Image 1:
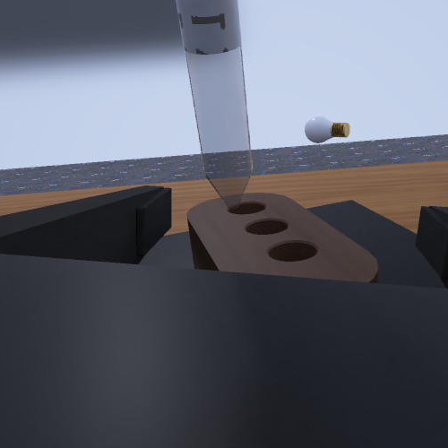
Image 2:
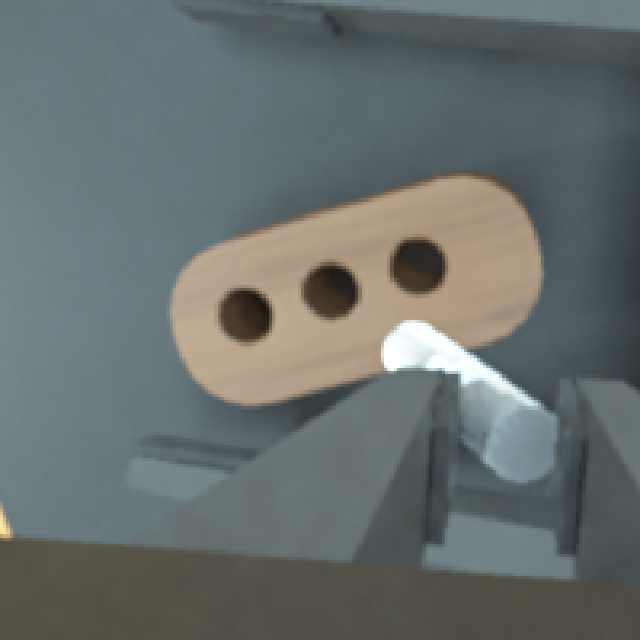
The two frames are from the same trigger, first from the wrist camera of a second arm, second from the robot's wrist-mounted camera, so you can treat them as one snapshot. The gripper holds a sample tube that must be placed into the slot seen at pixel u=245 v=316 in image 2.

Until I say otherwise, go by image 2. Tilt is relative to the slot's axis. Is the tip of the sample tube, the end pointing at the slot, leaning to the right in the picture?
No

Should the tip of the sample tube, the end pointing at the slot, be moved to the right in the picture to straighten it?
Yes

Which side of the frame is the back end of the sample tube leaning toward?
Right

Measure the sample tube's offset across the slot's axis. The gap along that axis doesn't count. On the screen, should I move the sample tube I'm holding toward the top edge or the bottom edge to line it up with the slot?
top

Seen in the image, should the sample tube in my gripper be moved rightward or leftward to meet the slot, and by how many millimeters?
Leftward, 27 mm
